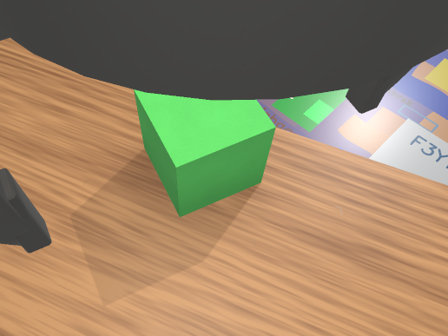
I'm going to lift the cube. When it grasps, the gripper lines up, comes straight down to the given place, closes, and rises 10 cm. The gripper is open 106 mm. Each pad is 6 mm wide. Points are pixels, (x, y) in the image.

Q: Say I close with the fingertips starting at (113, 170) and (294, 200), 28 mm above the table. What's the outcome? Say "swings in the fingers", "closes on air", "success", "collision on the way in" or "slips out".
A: slips out
